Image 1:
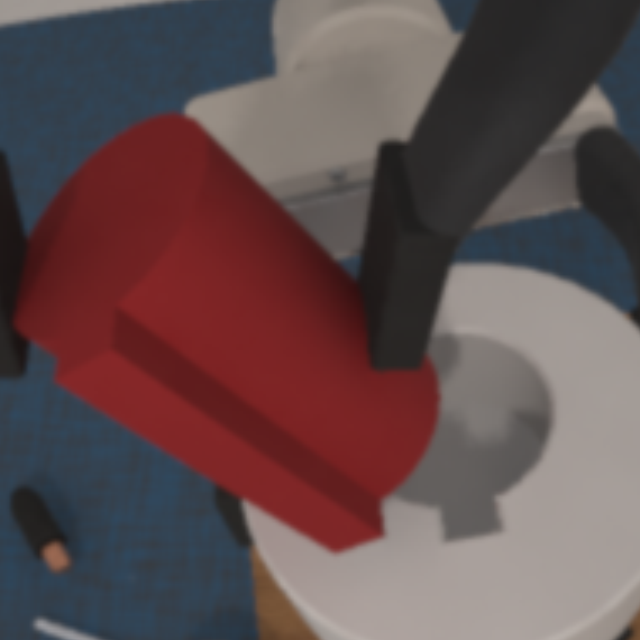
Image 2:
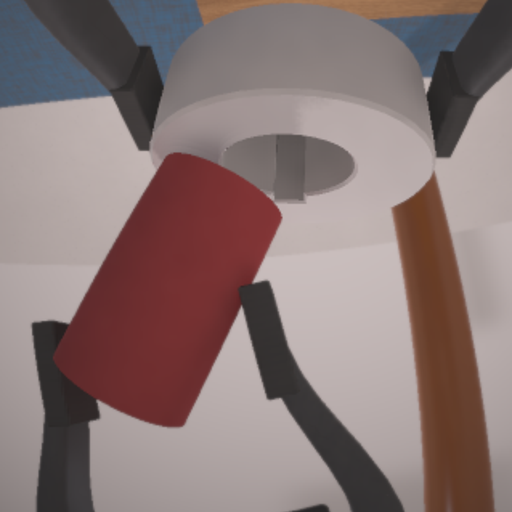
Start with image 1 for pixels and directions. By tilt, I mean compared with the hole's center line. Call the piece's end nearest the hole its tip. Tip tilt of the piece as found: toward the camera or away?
As found, the tip is tilted 3° toward the camera.

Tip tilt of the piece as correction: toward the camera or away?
As correction, the tip should be tilted 3° away from the camera.

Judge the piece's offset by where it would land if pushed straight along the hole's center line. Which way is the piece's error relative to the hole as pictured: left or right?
Left

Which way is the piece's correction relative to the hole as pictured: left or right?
Right

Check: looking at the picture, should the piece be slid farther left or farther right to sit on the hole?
Farther right

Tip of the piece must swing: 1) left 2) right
1

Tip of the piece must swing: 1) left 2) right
1
